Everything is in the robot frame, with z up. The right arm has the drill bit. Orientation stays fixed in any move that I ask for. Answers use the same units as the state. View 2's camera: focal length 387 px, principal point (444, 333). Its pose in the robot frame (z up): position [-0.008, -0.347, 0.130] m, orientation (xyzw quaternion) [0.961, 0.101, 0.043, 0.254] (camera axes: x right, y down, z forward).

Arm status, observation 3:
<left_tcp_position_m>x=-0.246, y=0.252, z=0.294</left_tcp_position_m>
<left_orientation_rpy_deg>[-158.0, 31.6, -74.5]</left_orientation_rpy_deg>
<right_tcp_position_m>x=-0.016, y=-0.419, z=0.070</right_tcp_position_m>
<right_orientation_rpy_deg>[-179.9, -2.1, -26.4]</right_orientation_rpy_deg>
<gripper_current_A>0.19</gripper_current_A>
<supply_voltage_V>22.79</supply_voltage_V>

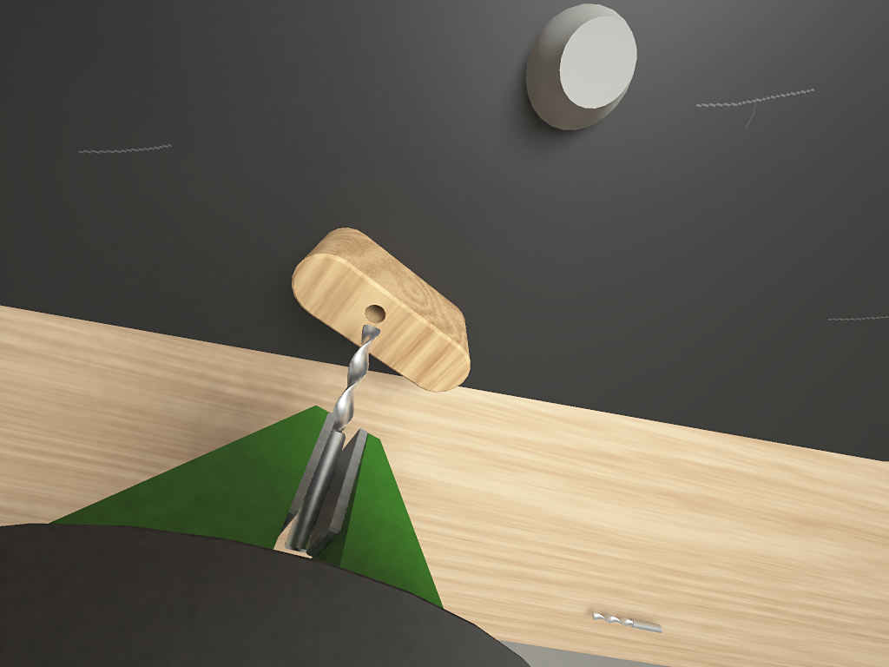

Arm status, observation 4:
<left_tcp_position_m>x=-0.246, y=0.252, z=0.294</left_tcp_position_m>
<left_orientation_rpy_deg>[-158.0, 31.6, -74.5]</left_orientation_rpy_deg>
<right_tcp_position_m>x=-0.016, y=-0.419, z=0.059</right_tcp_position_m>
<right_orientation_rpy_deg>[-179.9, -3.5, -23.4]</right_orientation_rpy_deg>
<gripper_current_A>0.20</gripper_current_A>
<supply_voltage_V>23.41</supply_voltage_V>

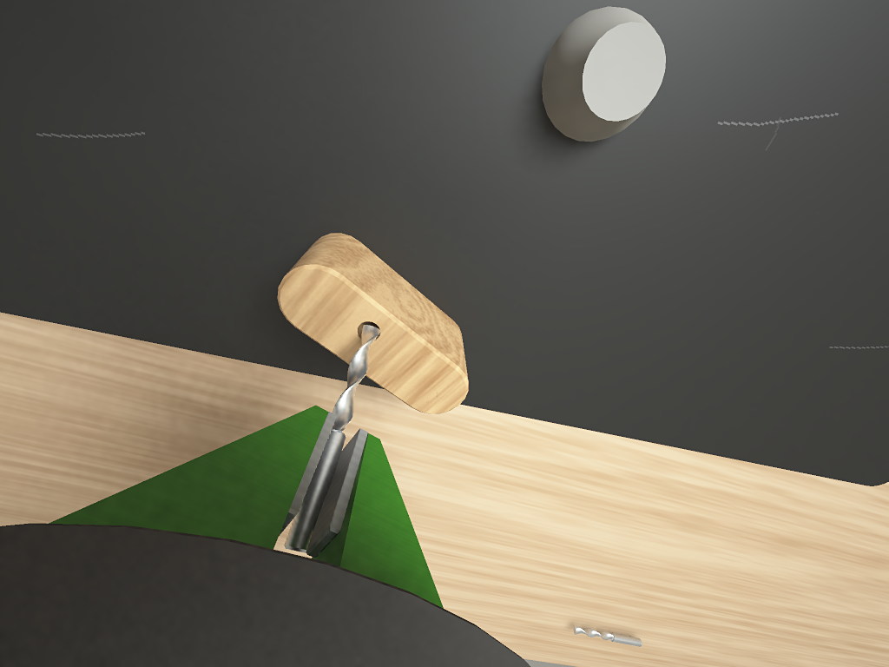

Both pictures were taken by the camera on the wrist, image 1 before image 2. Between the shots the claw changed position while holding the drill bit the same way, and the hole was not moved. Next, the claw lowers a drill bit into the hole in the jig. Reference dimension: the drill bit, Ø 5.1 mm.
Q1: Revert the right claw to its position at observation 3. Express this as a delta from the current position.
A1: x=0.000, y=0.000, z=0.011
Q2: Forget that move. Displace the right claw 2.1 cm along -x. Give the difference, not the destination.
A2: x=-0.021, y=0.000, z=0.000
